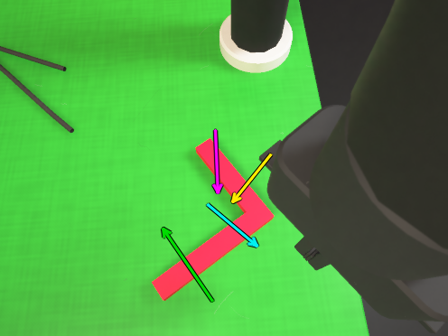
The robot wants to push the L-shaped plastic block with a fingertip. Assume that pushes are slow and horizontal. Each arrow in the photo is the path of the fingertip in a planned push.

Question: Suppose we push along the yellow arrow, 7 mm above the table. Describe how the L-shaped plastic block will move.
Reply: It slides along with almost no turn.
